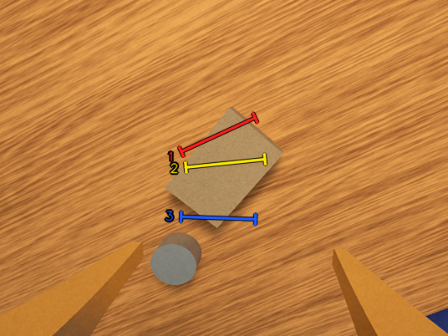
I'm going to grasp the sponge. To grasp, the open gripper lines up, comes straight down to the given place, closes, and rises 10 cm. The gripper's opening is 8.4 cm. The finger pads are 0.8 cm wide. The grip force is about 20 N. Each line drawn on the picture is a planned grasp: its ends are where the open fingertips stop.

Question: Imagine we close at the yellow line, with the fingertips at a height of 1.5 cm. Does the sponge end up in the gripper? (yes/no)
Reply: no
